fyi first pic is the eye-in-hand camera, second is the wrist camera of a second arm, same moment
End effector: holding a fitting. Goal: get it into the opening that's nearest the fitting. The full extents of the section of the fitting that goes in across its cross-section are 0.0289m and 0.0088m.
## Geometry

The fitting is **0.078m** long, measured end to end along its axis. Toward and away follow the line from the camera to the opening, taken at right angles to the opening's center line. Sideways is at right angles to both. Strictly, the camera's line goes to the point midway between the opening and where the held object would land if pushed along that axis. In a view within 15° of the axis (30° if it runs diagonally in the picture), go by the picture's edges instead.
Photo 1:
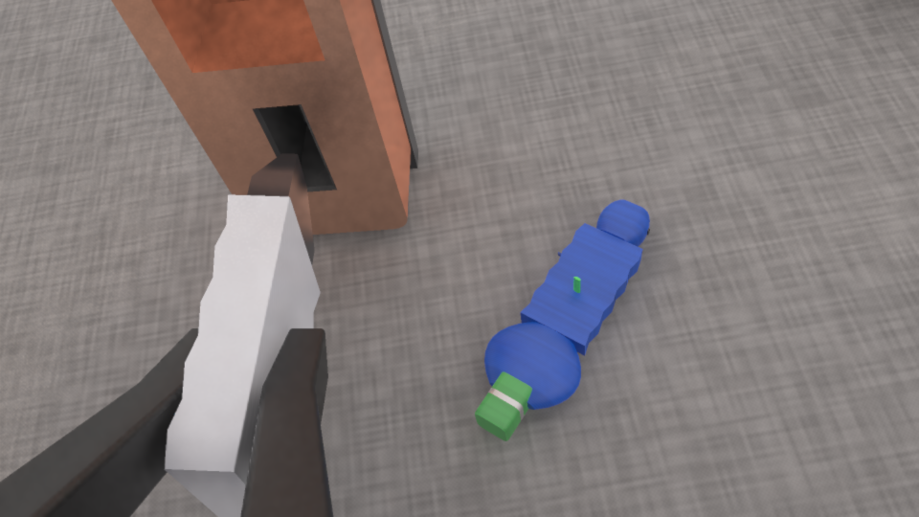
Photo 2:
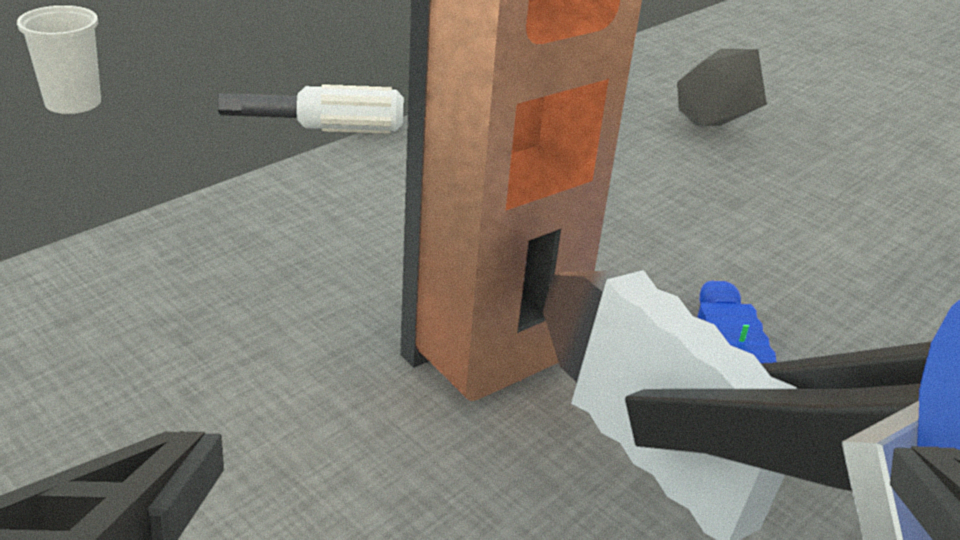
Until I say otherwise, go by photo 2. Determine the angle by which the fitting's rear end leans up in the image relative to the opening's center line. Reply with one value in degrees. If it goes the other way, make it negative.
-2
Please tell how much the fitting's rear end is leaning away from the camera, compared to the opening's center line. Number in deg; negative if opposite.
-2
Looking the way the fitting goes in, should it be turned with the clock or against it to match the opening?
Against it
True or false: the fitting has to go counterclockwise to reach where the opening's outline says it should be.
True.
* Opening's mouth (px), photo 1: (297, 152)
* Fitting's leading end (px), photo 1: (294, 170)
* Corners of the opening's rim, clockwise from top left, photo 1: (257, 111), (298, 107), (332, 187), (296, 190)
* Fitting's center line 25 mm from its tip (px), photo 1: (276, 258)
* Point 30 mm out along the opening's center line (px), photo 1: (281, 254)
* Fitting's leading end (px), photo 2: (553, 292)
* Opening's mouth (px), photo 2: (538, 281)
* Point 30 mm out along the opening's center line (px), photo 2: (612, 341)
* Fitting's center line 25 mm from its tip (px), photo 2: (612, 344)
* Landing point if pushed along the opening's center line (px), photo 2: (539, 281)
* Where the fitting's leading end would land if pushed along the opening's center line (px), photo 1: (297, 151)
